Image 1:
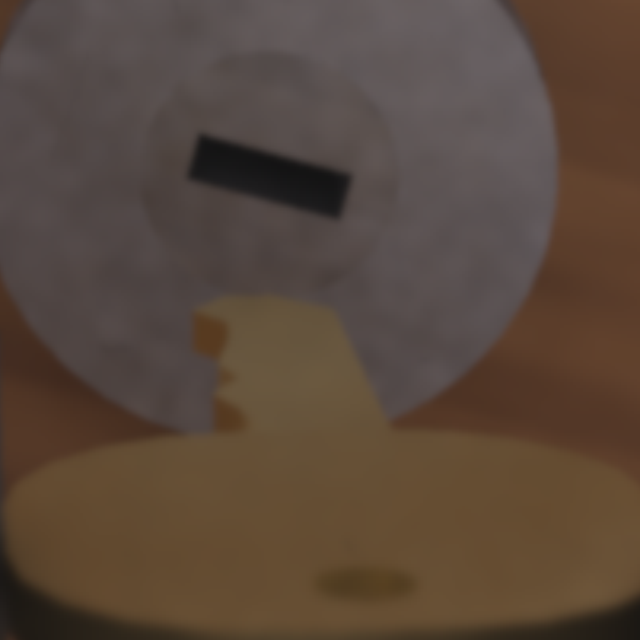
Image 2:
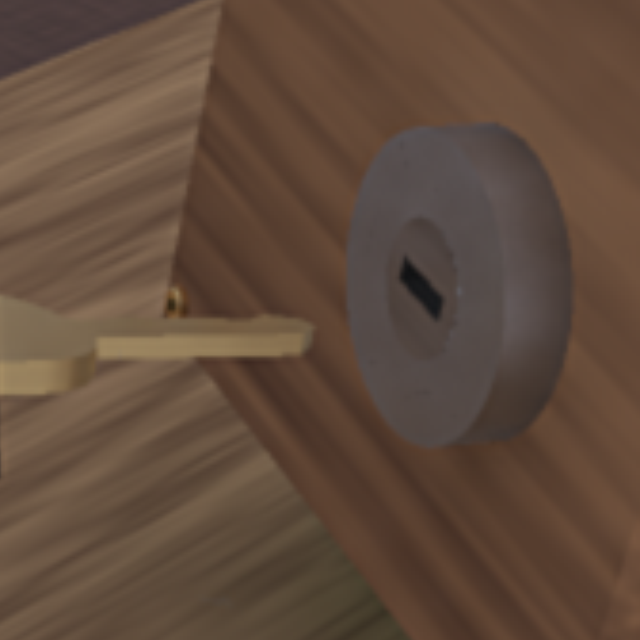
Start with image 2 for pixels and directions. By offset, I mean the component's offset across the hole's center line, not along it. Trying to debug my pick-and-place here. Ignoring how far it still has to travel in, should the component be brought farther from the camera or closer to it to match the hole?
Closer
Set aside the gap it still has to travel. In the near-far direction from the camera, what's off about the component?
It's too far from the camera.
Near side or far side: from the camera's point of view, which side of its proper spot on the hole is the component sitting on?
Far side
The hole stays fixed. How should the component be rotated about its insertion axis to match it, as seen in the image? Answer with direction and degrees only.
clockwise 15 degrees
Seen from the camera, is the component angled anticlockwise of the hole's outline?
Yes
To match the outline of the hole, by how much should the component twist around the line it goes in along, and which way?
Clockwise, 15°.
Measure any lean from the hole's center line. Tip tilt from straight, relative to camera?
7° away from the camera.
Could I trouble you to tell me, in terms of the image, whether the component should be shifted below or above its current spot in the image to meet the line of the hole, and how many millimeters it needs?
Above, 3.3 mm
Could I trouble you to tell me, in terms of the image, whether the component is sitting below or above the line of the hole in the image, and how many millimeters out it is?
Below, 3.3 mm
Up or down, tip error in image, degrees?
Down 3°
